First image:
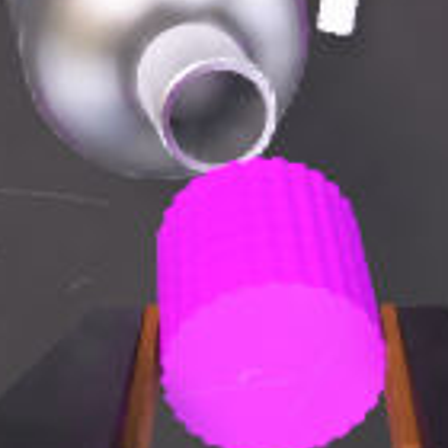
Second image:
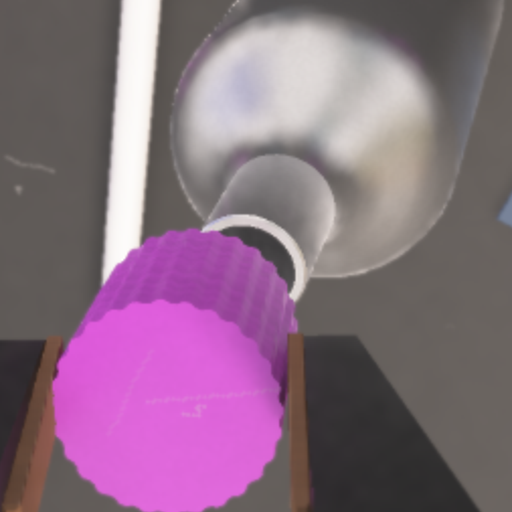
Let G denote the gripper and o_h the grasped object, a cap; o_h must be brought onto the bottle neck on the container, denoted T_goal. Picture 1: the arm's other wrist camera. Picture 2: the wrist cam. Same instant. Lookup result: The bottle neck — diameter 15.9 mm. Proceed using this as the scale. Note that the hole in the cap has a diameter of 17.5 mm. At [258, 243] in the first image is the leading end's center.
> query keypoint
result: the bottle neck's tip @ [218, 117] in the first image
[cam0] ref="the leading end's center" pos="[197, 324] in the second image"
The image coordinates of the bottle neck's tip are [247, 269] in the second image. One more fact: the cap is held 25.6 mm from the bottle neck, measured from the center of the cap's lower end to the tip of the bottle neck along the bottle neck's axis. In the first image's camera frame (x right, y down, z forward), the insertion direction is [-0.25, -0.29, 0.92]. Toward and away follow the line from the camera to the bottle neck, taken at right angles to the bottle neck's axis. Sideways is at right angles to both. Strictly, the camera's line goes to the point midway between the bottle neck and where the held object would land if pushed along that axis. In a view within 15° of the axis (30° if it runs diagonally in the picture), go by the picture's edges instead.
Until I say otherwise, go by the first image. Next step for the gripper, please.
Swing the cap's rear end 9° right and 11° toward the top of the picture, pivoting on its leading end. Move the cap 0.1 cm right and 0.7 cm toward the top of the picture. Then push it straight on.
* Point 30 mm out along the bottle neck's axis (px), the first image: [274, 199]
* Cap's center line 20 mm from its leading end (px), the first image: [272, 352]
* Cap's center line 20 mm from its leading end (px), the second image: [171, 395]
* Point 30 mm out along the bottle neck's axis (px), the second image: [181, 395]
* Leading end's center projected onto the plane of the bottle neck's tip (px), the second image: [252, 222]
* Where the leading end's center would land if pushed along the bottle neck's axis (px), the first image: [213, 168]

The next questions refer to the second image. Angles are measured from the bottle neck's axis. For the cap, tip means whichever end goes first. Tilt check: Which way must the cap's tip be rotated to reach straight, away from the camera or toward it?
The tip must be rotated 14° toward the camera.
